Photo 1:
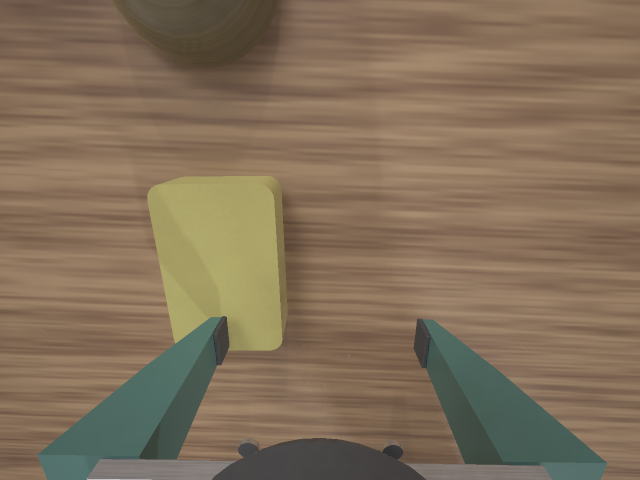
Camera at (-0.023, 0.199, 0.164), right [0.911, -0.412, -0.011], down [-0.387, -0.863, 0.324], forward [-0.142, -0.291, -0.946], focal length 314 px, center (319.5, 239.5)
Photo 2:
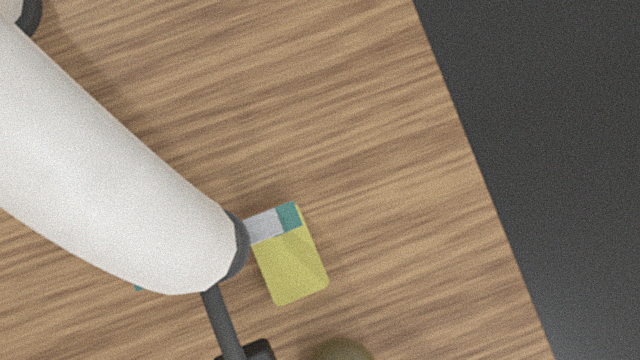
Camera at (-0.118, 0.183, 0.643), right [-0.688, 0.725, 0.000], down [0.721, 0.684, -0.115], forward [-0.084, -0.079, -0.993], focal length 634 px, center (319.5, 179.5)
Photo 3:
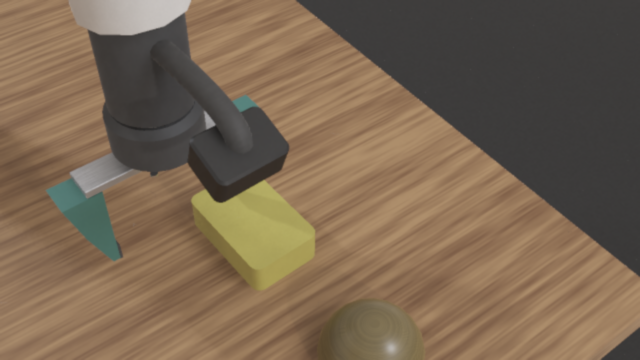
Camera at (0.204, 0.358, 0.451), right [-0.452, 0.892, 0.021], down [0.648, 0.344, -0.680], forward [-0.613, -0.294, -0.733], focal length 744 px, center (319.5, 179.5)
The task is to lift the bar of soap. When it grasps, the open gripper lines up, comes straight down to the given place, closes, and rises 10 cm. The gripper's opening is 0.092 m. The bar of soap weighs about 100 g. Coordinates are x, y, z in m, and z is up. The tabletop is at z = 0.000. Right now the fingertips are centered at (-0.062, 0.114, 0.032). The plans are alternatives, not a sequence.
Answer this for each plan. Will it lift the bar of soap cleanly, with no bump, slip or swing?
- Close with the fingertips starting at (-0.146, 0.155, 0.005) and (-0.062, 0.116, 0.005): Yes
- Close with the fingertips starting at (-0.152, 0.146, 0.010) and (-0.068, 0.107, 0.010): Yes
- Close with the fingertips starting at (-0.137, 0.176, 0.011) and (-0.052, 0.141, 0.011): Yes
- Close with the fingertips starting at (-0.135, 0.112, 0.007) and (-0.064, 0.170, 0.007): No
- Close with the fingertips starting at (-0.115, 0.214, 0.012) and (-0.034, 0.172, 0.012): Yes
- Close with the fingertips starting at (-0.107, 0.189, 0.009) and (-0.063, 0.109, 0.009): No
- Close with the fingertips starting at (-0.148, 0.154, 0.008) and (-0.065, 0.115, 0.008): Yes
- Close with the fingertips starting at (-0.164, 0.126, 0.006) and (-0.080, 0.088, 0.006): No
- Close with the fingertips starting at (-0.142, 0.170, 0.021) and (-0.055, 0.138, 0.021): Yes
